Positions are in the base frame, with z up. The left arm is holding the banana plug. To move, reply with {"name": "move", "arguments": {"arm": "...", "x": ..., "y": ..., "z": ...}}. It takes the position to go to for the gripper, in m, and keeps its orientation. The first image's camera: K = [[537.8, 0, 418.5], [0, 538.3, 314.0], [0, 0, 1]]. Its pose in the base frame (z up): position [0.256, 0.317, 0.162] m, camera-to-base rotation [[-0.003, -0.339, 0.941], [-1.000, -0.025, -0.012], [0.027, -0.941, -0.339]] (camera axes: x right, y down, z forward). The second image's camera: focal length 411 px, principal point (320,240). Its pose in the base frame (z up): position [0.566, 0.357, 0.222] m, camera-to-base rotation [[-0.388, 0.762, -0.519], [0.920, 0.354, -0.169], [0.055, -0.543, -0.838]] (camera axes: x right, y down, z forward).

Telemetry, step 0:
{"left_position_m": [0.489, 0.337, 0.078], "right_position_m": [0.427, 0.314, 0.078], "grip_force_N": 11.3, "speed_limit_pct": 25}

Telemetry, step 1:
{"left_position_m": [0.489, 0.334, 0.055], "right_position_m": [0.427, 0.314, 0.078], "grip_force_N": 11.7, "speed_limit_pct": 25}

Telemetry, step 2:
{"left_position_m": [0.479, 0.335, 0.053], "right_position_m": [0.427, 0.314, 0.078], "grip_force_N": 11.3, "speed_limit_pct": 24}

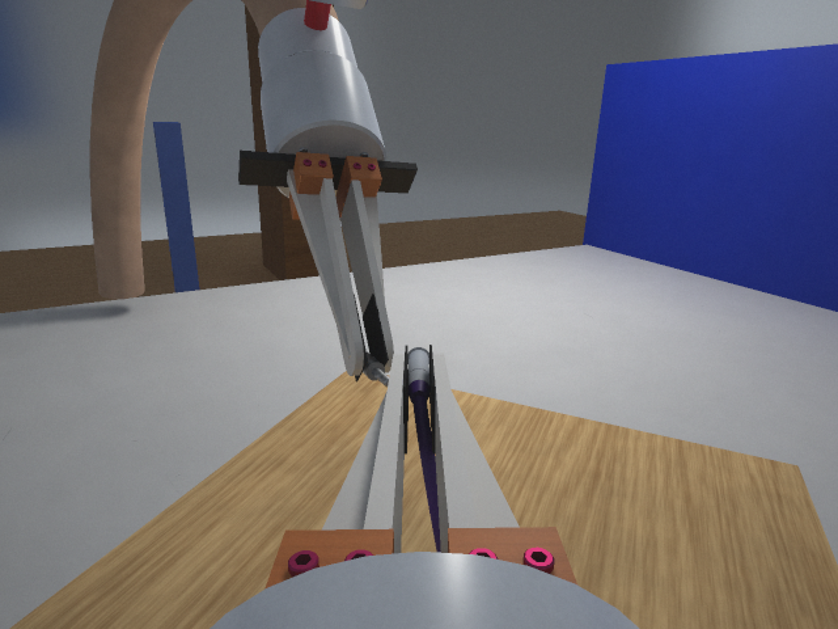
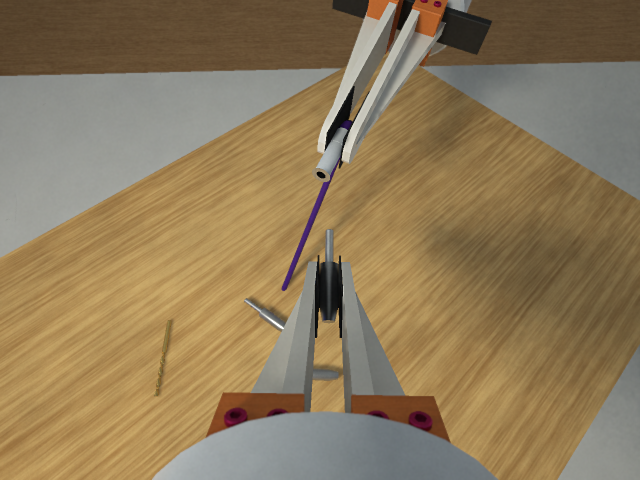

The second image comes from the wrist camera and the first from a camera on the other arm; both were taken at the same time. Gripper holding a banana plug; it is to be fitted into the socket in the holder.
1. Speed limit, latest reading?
24%
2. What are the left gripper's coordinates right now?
[0.479, 0.335, 0.053]
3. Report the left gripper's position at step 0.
[0.489, 0.337, 0.078]
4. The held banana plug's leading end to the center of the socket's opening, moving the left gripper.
{"name": "move", "arguments": {"arm": "left", "x": 0.464, "y": 0.323, "z": 0.071}}
